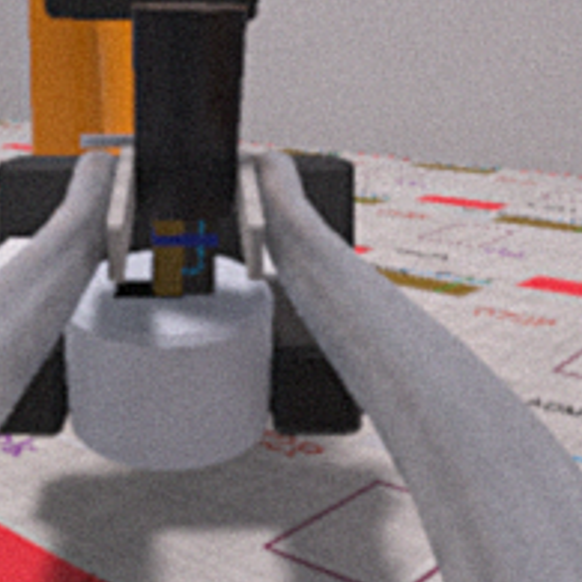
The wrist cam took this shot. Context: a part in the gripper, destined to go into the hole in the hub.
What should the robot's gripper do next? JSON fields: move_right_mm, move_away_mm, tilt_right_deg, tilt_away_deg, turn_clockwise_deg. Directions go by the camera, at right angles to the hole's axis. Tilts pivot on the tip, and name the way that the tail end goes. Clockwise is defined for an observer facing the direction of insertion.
{"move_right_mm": -5.0, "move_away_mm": 1.2, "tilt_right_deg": -2, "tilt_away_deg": -4, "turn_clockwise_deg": 7}

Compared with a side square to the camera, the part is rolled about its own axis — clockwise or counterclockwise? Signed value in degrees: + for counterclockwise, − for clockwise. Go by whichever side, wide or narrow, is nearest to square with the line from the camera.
7

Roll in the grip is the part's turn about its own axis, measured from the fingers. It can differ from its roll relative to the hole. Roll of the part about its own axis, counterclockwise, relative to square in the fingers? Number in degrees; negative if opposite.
7

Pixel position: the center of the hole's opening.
[148, 288]

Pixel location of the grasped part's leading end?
[182, 288]

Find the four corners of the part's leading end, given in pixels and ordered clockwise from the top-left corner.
[152, 282], [208, 281], [213, 294], [155, 295]

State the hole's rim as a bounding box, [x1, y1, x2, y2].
[113, 279, 182, 298]

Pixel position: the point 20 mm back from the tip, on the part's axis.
[186, 157]

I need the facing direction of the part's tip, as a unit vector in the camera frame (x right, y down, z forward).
[-0.02, 0.97, 0.25]

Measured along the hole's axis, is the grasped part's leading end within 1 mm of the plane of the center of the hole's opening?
yes

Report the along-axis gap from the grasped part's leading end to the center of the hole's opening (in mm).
0

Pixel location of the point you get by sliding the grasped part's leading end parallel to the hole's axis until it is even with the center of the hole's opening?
[182, 291]

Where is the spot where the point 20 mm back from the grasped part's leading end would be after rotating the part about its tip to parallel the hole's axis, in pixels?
[182, 159]

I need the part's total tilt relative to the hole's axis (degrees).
4
